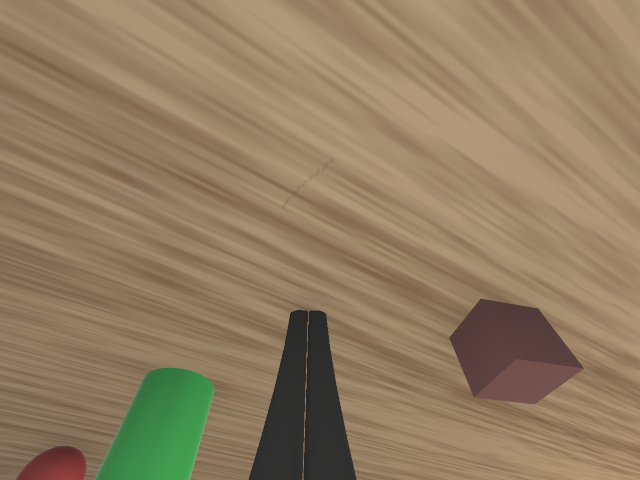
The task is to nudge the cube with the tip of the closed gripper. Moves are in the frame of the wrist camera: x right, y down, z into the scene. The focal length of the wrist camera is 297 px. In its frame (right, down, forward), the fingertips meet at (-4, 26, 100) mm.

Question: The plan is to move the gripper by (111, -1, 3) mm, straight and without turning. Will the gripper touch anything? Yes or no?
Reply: Yes

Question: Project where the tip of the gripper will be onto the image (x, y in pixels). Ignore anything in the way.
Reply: (629, 313)
